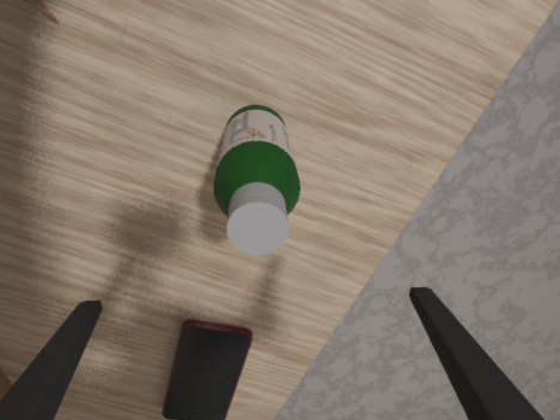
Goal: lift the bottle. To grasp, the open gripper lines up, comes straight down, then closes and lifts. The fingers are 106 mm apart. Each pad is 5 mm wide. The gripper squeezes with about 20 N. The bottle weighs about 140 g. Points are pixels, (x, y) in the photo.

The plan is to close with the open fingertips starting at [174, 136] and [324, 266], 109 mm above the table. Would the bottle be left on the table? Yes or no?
No
